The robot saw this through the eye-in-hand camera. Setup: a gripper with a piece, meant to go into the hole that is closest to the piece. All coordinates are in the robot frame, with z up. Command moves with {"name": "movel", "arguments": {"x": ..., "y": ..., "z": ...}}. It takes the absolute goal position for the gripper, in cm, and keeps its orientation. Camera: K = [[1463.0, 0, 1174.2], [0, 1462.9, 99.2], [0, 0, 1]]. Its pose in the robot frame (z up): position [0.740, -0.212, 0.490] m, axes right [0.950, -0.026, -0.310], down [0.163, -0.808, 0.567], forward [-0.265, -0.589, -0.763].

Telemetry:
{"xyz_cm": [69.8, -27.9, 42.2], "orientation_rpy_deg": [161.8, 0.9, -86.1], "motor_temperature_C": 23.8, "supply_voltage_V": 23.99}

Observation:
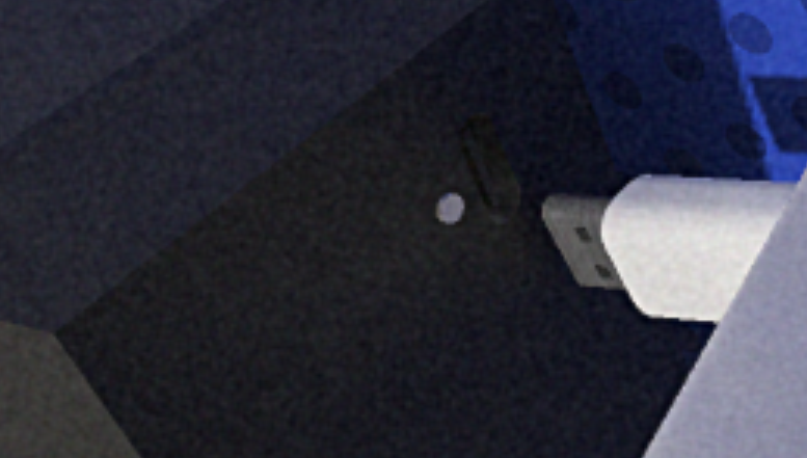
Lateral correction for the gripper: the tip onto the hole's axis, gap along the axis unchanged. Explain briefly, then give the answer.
Now at [69.8, -27.9, 42.2]
Move by [0.0, 0.8, 0.2]
x: 69.8 + 0.0 = 69.8
y: -27.9 + 0.8 = -27.1
z: 42.2 + 0.2 = 42.4
=> {"name": "movel", "arguments": {"x": 69.8, "y": -27.1, "z": 42.4}}
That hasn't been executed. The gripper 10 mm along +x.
{"name": "movel", "arguments": {"x": 70.8, "y": -27.9, "z": 42.2}}
